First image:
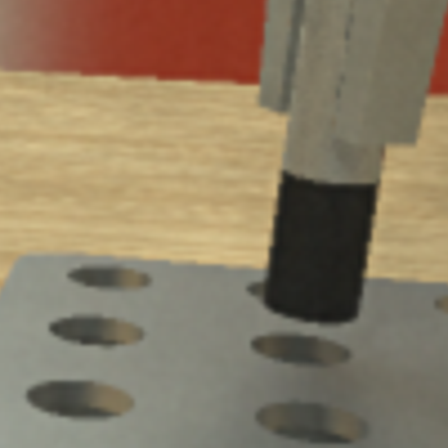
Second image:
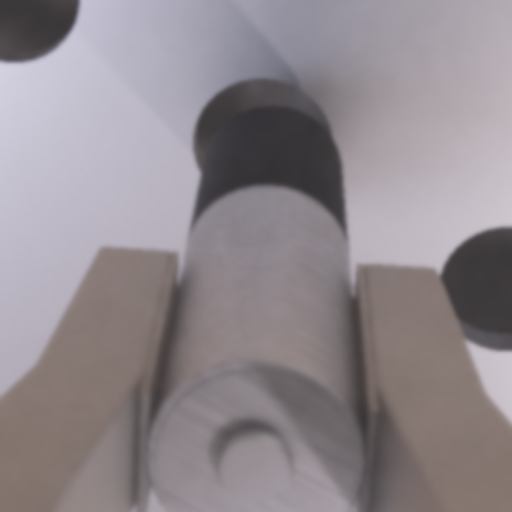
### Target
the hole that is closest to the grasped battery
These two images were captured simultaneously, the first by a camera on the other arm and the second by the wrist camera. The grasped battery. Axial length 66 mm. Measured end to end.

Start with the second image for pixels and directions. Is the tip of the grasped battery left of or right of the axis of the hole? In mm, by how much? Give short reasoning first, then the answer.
Tip at (272, 171), hole at (262, 145)
Gap along the axis ≈ 8.7 mm
Pushed straight in, it lands at (276, 145)
Its miss has a component of 13.4 px right
Scale that way ≈ 7.32 px/mm
Offset = 13.4 / 7.32 = 1.8 mm
Answer: 1.8 mm right
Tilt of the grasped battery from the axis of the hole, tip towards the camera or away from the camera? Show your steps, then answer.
Tip at (272, 171)
50 mm back along its center line: (261, 368)
If it were straight, that would be at (243, 384)
The difference has a component of 18.6 px towards the camera
At about 9.42 px/mm, that's 18.6 / 9.42 = 2.0 mm
Its tail end leans asin(2.0 / 50) = 2° that way, so its tip points away from the camera
Answer: away
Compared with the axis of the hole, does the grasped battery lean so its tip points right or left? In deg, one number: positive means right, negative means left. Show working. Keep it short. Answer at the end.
Tip at (272, 171)
50 mm back along its center line: (261, 368)
If it were straight, that would be at (243, 384)
The difference has a component of 15.2 px right
At about 10.65 px/mm, that's 15.2 / 10.65 = 1.4 mm
Its tail end leans asin(1.4 / 50) = 2° that way, so its tip points left
Answer: -2
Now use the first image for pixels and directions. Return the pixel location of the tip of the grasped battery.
(309, 309)
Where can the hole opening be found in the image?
(300, 349)
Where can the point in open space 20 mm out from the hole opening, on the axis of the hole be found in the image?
(309, 251)
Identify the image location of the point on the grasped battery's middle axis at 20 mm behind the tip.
(324, 210)
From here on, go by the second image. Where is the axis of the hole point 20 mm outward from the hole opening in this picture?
(252, 207)
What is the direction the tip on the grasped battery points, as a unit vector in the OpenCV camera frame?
[0.03, -0.22, 0.97]
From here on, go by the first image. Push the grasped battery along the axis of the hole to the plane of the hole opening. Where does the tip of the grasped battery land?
(305, 352)
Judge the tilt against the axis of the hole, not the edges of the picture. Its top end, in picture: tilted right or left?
right
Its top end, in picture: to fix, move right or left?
left
